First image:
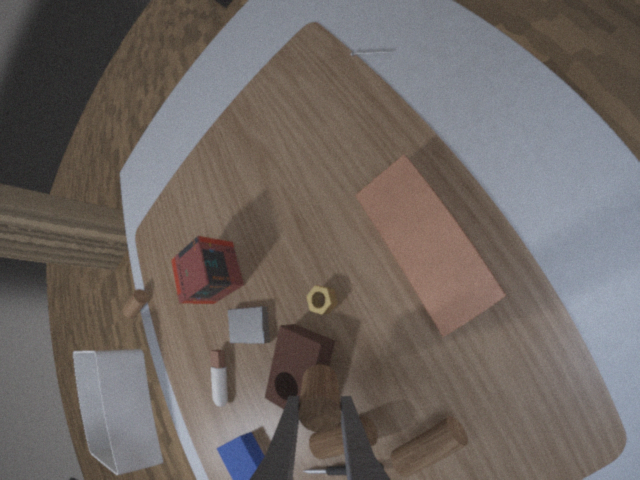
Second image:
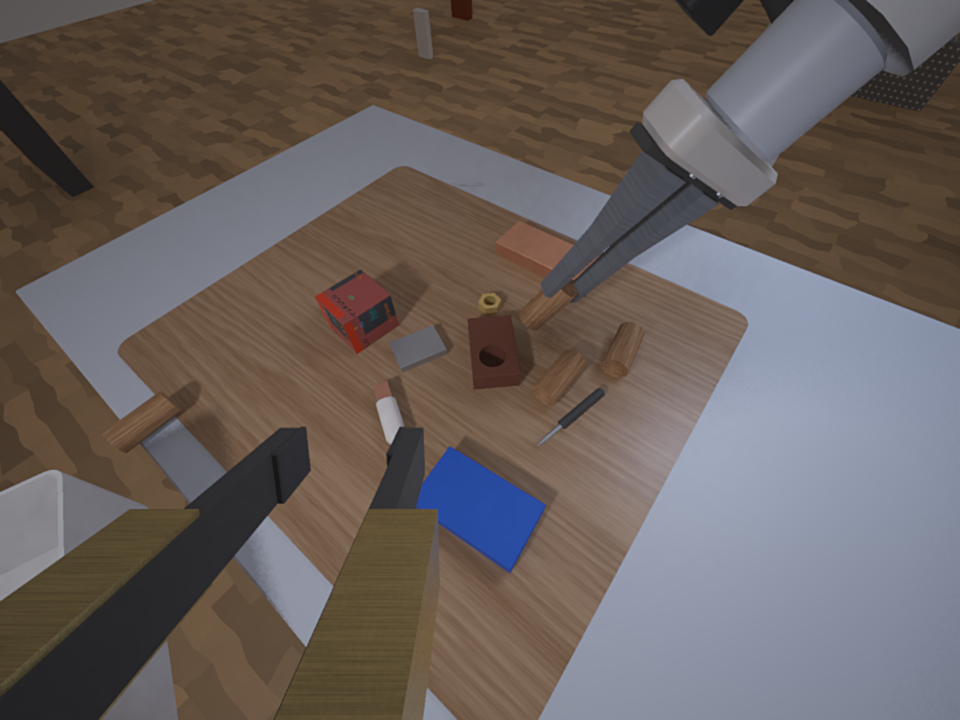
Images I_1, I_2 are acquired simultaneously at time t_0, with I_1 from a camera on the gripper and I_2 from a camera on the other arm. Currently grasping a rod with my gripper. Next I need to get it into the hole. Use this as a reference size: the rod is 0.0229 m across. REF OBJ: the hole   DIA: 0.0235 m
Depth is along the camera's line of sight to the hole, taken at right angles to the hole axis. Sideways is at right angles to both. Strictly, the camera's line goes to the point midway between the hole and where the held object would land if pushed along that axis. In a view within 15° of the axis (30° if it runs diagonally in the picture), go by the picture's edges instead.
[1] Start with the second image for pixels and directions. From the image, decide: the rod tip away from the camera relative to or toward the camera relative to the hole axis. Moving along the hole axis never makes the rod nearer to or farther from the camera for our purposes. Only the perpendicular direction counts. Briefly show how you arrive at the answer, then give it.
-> The second image: tip at (529, 319), hole at (492, 355)
The first image: tip at (320, 380), hole at (285, 386)
Let g be the gap along the axis, d the offset away from the second image's camera, and s the offset to the right in the second image
s ≈ 30.2 mm
In the second image it looks 30.8 mm out along the axis: 0.58 g + 0.81 d - 0.06 s = 30.8
In the first image it looks -22.4 mm out along the axis: 0.67 g - 0.56 d - 0.48 s = -22.4
Solving: g = 13.7 mm, d = 30.5 mm
Answer: away

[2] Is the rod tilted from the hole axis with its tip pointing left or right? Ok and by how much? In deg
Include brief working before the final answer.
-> Tip at (529, 319)
30 mm back along its center line: (552, 298)
If it were straight, that would be at (532, 295)
The difference has a component of 21.2 px right
At about 1.25 px/mm, that's 21.2 / 1.25 = 17.0 mm
Its back end leans asin(17.0 / 30) = 35° that way, so its tip points left
Answer: left, 35°

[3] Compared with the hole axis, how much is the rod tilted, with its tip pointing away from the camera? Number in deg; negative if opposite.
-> -6

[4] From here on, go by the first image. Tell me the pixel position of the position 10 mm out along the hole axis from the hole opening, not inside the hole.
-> (277, 389)

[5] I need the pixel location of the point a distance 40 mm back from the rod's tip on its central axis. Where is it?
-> (320, 409)

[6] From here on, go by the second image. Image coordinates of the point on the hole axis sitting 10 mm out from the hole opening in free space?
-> (492, 348)

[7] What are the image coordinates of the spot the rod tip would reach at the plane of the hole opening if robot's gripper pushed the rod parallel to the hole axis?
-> (528, 329)

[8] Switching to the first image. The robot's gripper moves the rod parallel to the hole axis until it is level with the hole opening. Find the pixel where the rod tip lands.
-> (330, 376)
